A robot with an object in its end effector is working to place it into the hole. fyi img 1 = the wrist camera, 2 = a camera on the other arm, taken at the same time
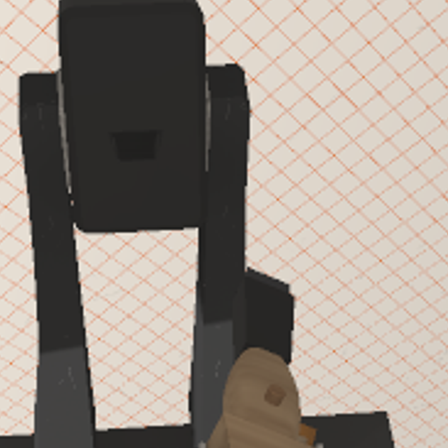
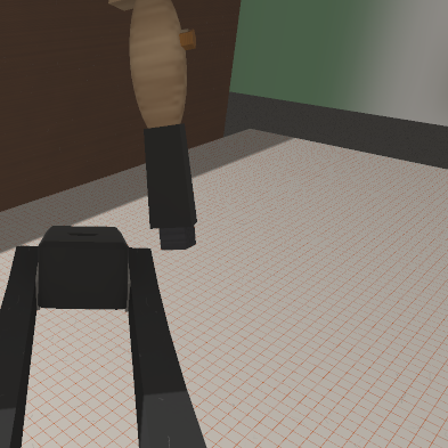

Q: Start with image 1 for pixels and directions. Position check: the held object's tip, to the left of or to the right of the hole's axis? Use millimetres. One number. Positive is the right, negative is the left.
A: 13.8
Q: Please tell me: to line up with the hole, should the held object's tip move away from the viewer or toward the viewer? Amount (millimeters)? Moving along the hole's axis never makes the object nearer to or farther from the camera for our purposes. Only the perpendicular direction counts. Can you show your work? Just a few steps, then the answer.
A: Image 1: tip at (263, 285), hole at (136, 146)
Image 2: tip at (175, 247), hole at (83, 234)
Let g be the gap along the axis, d the offset away from image 1's camera, and s the offset to the right in image 1
s ≈ 13.8 mm
In image 1 it looks 24.9 mm out along the axis: 0.29 g + 0.95 d - 0.13 s = 24.9
In image 2 it looks -2.5 mm out along the axis: 0.99 g - 0.13 d + 0.03 s = -2.5
Solving: g = 0.7 mm, d = 27.9 mm
=> 27.9 mm toward
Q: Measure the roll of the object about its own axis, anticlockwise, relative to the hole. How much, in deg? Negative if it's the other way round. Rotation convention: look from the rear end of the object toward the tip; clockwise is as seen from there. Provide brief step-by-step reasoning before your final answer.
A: Across its tip, its midline runs from (243, 276) to (284, 293)
Matched to the hole, that would run from (241, 284) to (286, 285)
So it's rolled about 24° clockwise
=> -24
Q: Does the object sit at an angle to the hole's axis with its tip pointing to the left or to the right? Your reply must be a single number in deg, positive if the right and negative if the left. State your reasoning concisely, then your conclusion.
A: Tip at (263, 285)
30 mm back along its center line: (262, 379)
If it were straight, that would be at (293, 368)
The difference has a component of 32.4 px to the left
At about 6.97 px/mm, that's 32.4 / 6.97 = 4.6 mm
Its rear end leans asin(4.6 / 30) = 9° that way, so its tip points to the right
=> 9
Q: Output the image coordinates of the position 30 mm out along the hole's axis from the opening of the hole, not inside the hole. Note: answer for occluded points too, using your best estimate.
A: (146, 213)
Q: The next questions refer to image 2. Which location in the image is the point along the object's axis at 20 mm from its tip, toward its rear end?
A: (166, 153)
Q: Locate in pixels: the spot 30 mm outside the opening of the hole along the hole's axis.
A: (84, 116)
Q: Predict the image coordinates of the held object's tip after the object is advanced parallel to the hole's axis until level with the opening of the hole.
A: (175, 250)
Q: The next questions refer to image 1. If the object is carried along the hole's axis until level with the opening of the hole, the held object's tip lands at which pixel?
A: (263, 283)
